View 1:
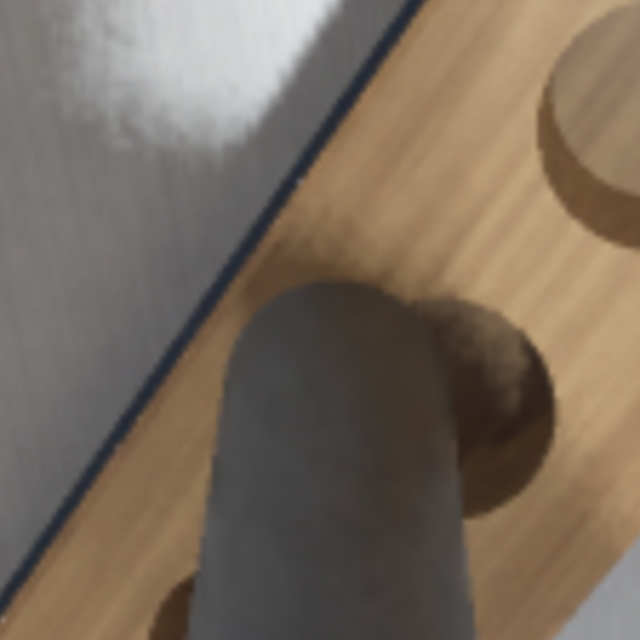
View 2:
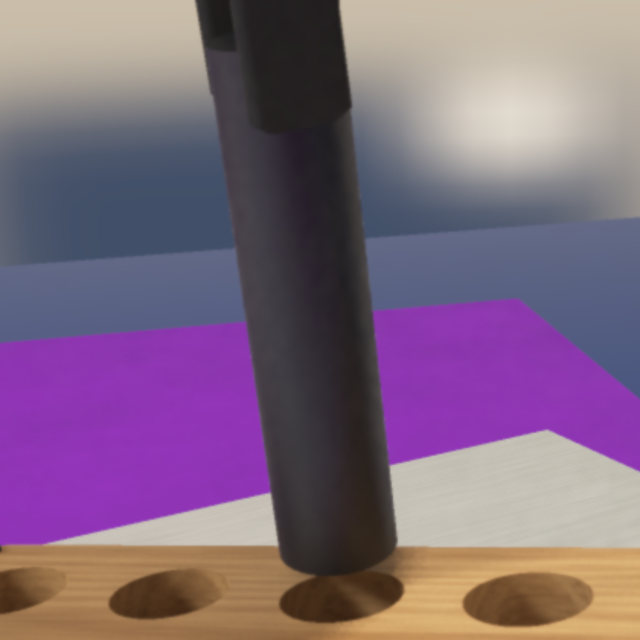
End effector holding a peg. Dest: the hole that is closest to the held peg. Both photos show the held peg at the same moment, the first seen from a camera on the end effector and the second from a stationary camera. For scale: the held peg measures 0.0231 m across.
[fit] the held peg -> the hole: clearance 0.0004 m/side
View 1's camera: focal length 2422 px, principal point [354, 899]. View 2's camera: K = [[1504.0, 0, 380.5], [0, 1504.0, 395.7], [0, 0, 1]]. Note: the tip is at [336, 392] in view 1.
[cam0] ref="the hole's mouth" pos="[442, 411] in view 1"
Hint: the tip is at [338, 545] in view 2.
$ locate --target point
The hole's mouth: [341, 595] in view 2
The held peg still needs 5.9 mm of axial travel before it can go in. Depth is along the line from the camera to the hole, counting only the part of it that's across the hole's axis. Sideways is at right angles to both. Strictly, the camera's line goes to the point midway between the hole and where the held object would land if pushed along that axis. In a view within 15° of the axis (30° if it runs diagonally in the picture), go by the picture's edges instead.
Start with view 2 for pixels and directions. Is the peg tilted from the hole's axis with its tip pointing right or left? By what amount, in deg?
0.1 degrees left
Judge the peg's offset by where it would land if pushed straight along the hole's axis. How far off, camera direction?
10.9 mm too far from the camera.
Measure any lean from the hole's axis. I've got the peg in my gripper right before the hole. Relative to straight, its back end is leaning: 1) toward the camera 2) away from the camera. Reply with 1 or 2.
1
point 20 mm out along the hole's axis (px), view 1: [422, 473]
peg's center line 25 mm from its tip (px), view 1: [334, 479]
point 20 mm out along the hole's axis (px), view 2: [328, 496]
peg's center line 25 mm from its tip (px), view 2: [323, 429]
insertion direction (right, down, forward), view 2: [0.11, 0.95, 0.28]
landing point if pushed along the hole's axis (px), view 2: [342, 573]
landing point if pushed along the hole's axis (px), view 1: [344, 376]
